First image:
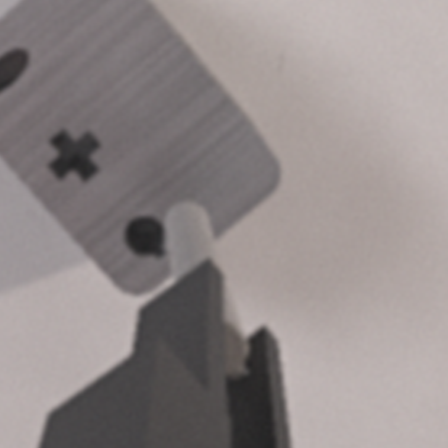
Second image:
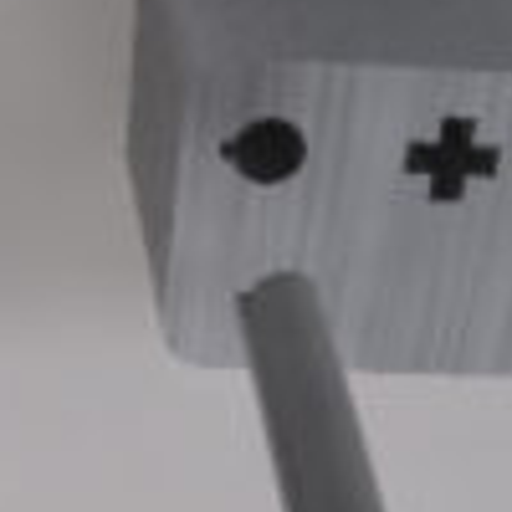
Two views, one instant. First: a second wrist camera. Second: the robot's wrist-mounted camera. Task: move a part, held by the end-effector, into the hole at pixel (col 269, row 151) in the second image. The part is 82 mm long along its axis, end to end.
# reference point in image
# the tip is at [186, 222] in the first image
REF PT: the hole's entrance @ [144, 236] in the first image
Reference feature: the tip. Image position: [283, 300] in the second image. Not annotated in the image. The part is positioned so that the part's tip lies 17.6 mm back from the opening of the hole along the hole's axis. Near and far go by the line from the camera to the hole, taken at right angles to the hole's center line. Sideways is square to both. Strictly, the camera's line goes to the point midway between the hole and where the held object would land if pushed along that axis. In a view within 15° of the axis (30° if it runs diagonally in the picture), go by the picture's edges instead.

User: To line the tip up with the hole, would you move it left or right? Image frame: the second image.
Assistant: right

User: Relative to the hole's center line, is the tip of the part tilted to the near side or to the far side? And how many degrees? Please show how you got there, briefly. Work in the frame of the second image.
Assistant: If it were straight, the part would be seen about 36° from end-on
It's seen about 37° from end-on
Its back end leans 37 - 36 = 1° to the far side, so its tip points to the near side
Final answer: near side, 1°

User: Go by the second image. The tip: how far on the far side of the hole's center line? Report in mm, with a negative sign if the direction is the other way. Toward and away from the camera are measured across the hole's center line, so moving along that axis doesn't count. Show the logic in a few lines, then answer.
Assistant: The second image: tip at [283, 300], hole at [269, 151]
The first image: tip at [186, 222], hole at [144, 236]
Let g be the gap along the axis, d the offset away from the second image's camera, and s the offset to the right in the second image
s ≈ -4.3 mm
In the second image it looks 18.5 mm out along the axis: 0.52 g + 0.85 d + 0.01 s = 18.5
In the first image it looks -2.5 mm out along the axis: 0.26 g - 0.83 d - 0.5 s = -2.5
Solving: g = 17.5 mm, d = 11.1 mm
Final answer: 11.1

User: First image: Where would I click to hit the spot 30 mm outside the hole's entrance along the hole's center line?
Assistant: [147, 272]

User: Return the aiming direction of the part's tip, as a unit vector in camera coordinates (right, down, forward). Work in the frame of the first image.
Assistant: [-0.08, -0.19, 0.98]

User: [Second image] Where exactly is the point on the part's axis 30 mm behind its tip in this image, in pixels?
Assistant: [325, 451]

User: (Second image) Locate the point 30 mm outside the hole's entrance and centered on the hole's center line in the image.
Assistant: [312, 278]

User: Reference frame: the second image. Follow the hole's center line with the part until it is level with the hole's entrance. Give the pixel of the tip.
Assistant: [260, 226]

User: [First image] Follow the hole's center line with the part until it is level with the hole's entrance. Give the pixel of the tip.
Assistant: [182, 204]

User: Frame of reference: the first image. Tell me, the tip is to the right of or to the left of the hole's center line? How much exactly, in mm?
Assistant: right, 9.0 mm

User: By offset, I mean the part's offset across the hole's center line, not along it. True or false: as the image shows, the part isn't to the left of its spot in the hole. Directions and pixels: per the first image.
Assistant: True
